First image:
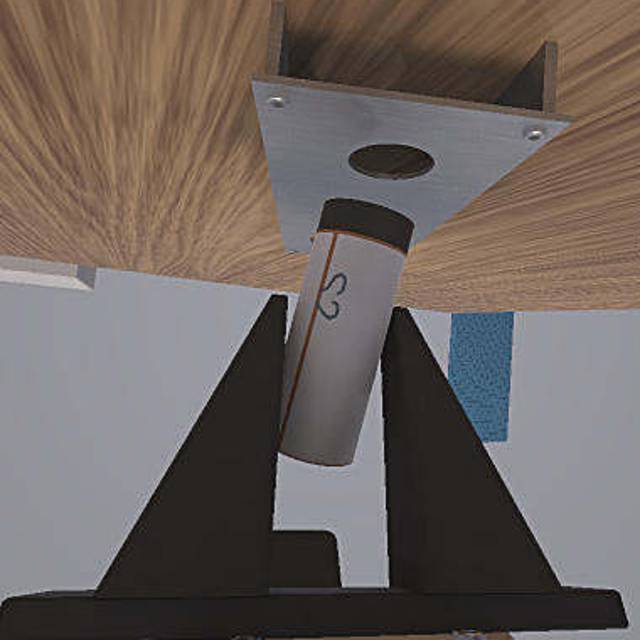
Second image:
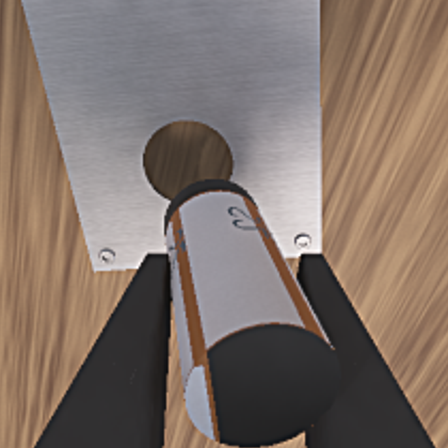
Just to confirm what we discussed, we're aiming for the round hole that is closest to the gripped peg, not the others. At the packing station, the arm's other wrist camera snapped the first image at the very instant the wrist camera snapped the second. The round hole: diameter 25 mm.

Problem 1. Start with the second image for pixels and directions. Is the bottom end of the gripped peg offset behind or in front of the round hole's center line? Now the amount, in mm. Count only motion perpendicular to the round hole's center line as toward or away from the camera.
7.4 mm behind
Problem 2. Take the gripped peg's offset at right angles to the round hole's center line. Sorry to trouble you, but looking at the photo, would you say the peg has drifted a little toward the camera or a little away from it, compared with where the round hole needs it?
away
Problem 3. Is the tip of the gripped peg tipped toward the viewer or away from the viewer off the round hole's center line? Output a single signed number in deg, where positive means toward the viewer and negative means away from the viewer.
-5
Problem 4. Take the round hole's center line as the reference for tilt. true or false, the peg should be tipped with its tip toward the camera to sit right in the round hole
true
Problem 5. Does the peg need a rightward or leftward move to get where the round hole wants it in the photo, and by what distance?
Leftward, 8.4 mm
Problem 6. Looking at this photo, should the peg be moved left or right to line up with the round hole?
It should be moved left.
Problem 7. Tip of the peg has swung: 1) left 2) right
1
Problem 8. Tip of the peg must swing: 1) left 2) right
2
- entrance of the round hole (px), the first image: [390, 163]
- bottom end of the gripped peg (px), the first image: [368, 216]
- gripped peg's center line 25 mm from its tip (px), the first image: [344, 307]
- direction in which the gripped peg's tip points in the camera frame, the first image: [0.26, -0.96, 0.04]
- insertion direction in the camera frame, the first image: [0.09, -0.99, 0.08]
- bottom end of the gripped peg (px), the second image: [212, 224]
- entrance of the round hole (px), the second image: [188, 164]
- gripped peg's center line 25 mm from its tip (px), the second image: [227, 272]
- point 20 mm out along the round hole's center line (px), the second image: [182, 195]
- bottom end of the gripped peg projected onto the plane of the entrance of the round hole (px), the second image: [214, 193]
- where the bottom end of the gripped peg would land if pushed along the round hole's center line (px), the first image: [374, 147]
